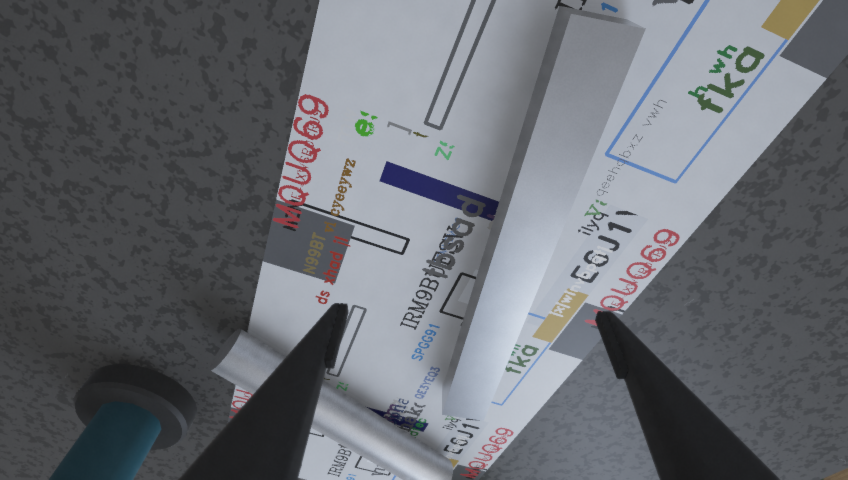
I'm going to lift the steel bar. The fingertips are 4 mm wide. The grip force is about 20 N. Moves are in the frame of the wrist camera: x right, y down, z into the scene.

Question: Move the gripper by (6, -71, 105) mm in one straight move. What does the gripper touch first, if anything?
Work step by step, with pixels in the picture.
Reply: Path of the gripper's tip: (470, 311) to (461, 146)
Height above the table: 131 mm to 4 mm
After 108 mm, a finger hits the steel bar at (542, 161).
Answer: The steel bar

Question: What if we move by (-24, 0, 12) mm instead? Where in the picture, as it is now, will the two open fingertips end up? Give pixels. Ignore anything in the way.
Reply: (281, 301) and (507, 308)

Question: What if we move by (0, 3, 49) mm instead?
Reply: (367, 298) and (550, 303)

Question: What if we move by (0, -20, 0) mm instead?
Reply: (348, 241) and (595, 248)

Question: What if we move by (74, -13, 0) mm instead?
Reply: (590, 263) and (842, 270)

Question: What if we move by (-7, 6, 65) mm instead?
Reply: (355, 300) and (523, 305)

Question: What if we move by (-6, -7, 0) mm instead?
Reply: (327, 285) and (574, 292)

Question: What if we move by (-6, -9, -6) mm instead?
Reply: (325, 279) and (584, 287)

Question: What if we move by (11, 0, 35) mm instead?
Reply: (391, 293) and (588, 299)
